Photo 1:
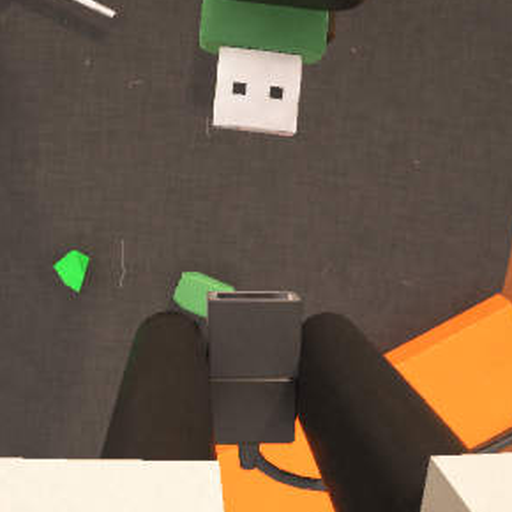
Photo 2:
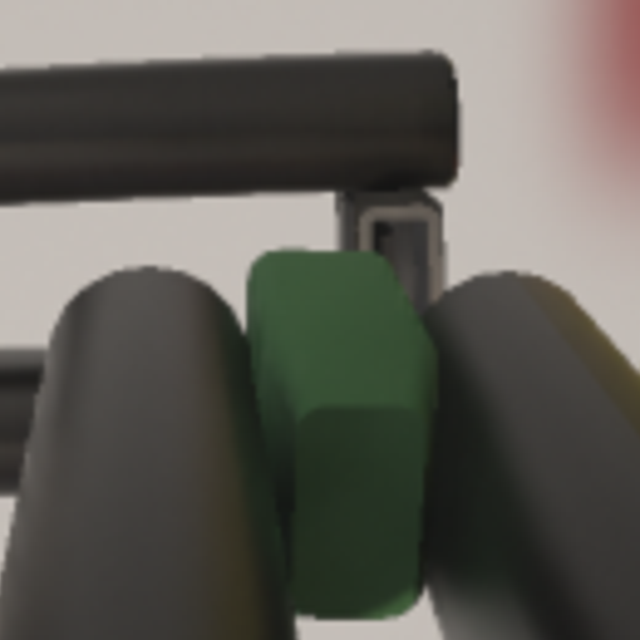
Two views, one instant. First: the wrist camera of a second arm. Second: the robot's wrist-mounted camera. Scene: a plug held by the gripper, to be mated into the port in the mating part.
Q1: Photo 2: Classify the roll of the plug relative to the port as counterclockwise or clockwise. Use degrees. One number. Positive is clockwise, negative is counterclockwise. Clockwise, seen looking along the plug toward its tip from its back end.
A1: 3
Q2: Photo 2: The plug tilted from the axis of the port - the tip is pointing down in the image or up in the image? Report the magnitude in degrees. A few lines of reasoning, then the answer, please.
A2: Tip at [303, 328]
30 mm back along its center line: [343, 464]
If it were straight, that would be at [330, 419]
The difference has a component of 45.0 px down in the image
At about 16.36 px/mm, that's 45.0 / 16.36 = 2.8 mm
Its back end leans asin(2.8 / 30) = 5° that way, so its tip points up in the image
=> Up, 5 degrees
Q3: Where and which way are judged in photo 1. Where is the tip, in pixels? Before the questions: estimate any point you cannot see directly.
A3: [253, 130]
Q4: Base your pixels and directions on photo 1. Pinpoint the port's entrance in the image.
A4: [253, 296]
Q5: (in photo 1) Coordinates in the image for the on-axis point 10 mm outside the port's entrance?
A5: [255, 237]
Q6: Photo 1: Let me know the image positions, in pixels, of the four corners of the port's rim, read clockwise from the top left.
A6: [215, 292], [288, 293], [293, 299], [216, 299]
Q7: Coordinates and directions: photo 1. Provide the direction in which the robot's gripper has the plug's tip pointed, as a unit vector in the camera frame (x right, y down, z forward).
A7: [-0.09, 0.95, 0.30]
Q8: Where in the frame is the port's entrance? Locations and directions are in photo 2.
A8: [401, 288]
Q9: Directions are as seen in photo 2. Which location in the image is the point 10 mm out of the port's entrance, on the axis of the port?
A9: [413, 306]
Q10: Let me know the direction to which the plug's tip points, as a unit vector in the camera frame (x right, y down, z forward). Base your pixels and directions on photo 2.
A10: [0.00, -0.32, 0.95]
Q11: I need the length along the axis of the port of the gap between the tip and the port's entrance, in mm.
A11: 27.1 mm
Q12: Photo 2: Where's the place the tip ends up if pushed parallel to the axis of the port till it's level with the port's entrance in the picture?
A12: [287, 274]
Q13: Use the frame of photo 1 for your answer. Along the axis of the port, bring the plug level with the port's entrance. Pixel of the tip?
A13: [250, 309]
